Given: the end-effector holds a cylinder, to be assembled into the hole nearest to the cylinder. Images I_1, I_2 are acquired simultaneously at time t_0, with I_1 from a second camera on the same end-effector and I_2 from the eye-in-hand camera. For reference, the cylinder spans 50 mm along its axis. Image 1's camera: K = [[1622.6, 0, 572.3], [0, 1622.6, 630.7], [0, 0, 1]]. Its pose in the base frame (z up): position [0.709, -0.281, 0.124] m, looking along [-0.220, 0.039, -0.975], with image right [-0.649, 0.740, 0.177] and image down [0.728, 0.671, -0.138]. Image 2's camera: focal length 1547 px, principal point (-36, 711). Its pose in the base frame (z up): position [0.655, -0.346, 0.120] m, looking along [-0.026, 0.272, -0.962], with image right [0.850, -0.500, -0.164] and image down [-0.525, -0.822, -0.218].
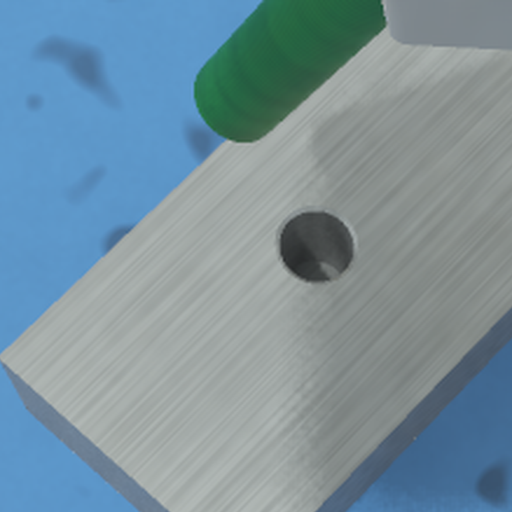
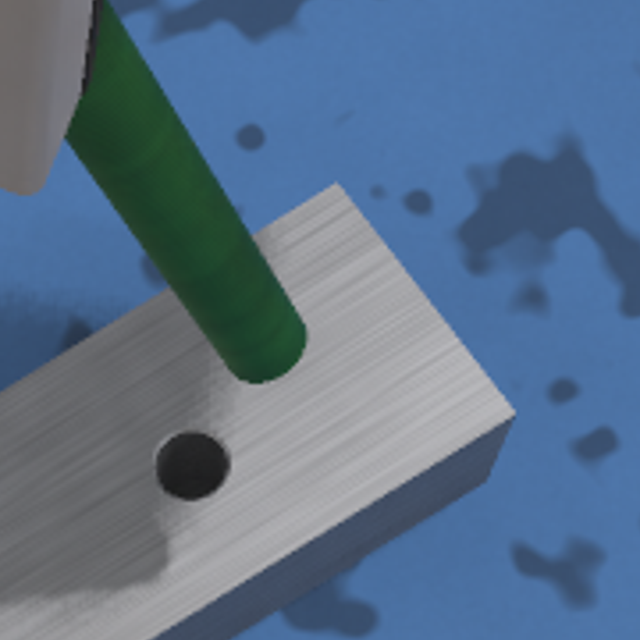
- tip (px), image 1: (236, 99)
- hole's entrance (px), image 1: (316, 244)
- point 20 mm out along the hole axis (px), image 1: (324, 117)
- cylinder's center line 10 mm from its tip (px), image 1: (307, 29)
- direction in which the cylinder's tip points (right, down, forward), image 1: [-0.54, 0.09, 0.84]
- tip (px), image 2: (266, 345)
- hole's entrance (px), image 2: (191, 463)
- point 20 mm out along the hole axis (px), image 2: (183, 340)
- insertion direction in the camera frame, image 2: [0.16, 0.22, 0.96]
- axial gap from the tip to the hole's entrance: 21.5 mm
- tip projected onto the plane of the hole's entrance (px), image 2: (258, 479)
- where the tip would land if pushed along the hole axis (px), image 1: (244, 241)
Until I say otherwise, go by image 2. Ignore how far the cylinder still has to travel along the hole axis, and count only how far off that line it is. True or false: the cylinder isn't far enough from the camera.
True
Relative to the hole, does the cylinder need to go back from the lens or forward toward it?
Back from the lens, 1.3 mm.
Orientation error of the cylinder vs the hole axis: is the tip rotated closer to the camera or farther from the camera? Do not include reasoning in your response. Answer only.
closer
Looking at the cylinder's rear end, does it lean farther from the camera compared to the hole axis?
yes
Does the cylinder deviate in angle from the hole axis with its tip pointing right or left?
right
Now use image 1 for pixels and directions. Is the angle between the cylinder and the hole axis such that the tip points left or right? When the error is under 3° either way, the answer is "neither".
left
